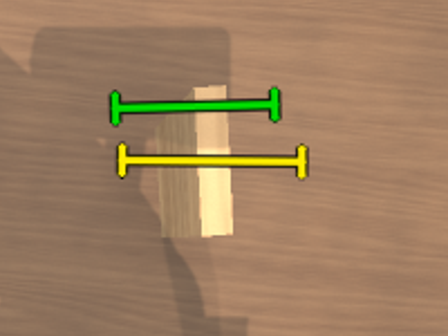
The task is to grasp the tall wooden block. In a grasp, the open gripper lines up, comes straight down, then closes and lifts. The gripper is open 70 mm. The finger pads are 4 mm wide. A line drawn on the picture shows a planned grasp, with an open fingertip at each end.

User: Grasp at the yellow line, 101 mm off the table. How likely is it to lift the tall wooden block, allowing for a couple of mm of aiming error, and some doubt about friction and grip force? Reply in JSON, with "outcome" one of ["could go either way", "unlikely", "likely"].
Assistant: {"outcome": "unlikely"}
